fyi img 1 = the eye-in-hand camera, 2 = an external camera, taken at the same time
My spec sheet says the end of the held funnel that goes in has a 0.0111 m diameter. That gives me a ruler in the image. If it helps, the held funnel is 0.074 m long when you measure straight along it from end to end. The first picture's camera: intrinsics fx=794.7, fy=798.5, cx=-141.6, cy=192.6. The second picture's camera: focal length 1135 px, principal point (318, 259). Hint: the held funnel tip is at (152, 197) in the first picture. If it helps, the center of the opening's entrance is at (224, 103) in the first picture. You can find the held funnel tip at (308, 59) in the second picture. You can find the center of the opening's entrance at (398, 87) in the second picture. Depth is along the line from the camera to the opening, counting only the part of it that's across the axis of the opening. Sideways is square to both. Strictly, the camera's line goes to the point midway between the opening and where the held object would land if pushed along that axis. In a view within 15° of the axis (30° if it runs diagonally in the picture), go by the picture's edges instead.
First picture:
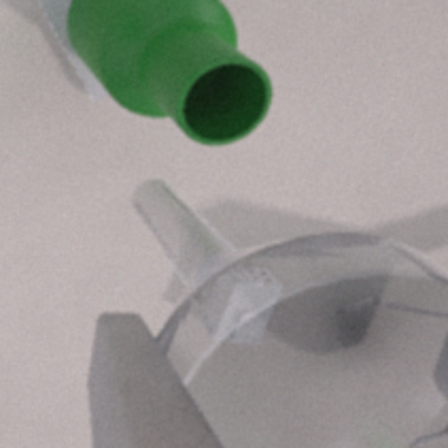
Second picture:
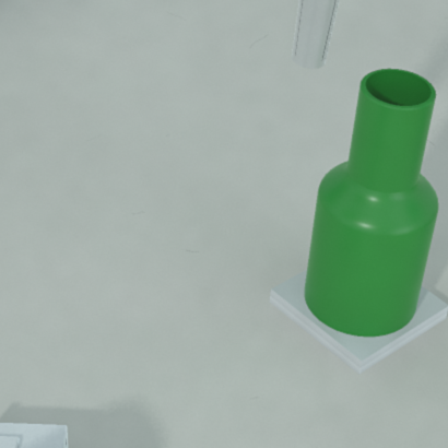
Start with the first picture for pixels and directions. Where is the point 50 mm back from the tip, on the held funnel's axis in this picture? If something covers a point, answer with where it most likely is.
(258, 324)
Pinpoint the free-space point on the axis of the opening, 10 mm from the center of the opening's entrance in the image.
(244, 120)
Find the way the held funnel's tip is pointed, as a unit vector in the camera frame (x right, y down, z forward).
[0.00, -0.40, 0.92]
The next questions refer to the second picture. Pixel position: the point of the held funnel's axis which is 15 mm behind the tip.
(317, 7)
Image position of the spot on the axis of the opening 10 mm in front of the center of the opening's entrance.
(404, 53)
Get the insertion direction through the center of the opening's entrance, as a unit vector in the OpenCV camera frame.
[-0.11, 0.76, 0.64]
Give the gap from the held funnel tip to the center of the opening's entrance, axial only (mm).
1.2 mm
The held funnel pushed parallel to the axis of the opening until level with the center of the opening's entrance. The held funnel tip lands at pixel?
(308, 63)
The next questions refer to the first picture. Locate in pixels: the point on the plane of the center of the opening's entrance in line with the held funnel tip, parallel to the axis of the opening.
(150, 195)
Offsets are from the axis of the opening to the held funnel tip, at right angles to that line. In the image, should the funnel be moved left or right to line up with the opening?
Right
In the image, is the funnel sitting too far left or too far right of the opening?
Left
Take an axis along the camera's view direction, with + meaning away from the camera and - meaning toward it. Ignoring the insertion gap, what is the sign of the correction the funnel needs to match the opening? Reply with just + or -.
-
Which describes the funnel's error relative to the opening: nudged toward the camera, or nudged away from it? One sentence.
It's nudged away from the camera.
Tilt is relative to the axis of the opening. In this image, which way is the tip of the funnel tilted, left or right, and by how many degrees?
Left, 3 degrees
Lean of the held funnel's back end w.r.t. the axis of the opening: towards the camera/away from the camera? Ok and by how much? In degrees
towards, 1°
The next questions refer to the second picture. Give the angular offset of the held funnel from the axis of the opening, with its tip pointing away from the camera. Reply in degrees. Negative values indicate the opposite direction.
0
